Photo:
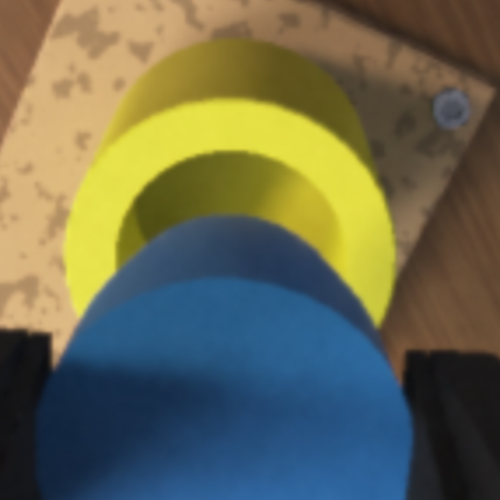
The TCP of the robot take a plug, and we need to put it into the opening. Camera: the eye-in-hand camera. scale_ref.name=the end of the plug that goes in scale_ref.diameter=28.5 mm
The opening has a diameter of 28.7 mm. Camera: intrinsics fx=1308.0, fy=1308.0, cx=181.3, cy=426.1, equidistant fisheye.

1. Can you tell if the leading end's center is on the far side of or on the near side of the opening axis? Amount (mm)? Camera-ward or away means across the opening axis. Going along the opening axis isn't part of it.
near side, 5.0 mm
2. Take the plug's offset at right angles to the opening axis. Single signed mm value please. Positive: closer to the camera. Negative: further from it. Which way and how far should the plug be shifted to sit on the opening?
-5.0
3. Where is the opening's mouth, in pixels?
[230, 262]
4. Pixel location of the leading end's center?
[229, 328]
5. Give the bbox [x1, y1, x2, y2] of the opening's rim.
[114, 149, 346, 368]
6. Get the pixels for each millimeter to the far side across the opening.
7.7
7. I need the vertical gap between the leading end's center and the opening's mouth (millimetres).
33.7 mm
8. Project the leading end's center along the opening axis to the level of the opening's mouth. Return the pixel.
[234, 224]
